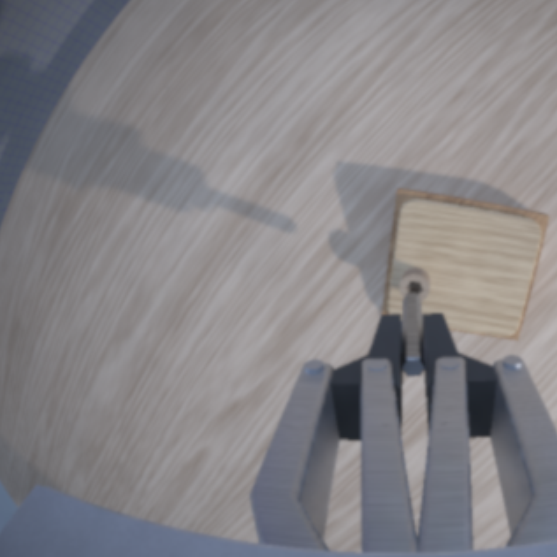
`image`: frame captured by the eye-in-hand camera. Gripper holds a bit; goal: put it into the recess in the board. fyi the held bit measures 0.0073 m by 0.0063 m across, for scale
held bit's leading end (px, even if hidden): (411, 299)
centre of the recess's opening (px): (414, 288)
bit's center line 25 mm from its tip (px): (412, 327)
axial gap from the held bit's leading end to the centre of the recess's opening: 14.8 mm
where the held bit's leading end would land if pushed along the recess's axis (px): (414, 286)
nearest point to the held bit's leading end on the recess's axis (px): (411, 301)
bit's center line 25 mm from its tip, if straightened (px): (405, 327)
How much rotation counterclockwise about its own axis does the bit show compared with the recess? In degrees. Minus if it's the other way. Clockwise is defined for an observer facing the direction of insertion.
9
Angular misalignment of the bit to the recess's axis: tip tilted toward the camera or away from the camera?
away
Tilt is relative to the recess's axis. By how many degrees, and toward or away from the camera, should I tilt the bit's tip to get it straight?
2 degrees, toward the camera.
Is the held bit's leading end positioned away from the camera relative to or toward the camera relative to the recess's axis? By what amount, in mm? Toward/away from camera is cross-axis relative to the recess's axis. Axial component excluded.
toward, 1.0 mm
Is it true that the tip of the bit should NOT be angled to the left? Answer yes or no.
yes
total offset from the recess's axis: 1.0 mm
